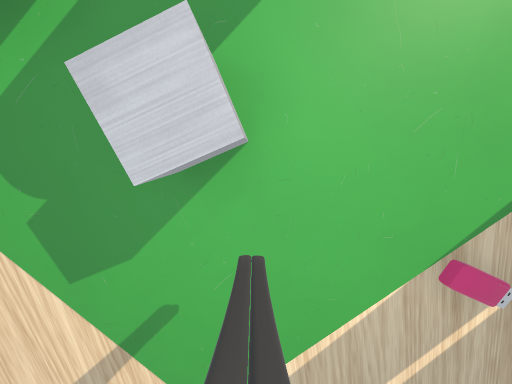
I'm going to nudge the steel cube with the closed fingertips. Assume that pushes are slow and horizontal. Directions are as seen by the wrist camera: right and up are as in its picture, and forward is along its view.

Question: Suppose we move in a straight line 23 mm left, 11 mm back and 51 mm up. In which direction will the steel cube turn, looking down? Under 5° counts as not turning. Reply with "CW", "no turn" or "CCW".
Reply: no turn
